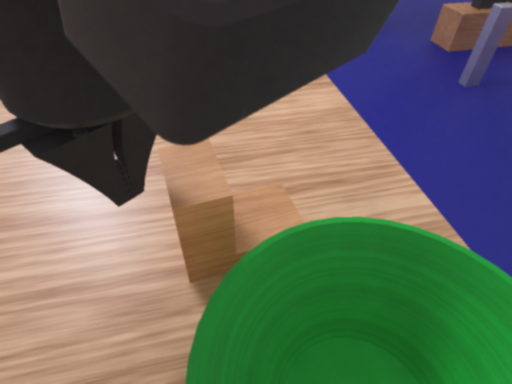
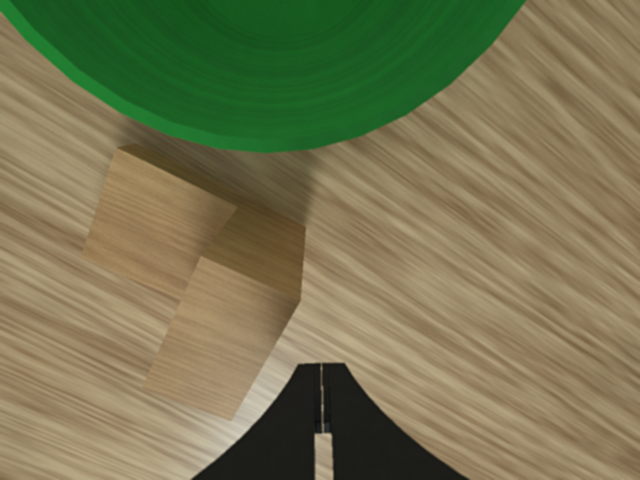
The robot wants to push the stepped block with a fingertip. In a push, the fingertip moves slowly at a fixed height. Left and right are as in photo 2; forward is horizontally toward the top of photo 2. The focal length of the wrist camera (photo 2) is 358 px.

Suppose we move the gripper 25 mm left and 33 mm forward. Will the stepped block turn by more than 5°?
Yes.

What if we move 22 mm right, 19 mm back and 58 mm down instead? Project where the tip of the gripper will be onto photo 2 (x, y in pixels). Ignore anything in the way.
[362, 320]

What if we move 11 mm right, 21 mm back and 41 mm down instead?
[344, 344]

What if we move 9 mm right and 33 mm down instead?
[340, 315]

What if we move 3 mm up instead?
[321, 374]
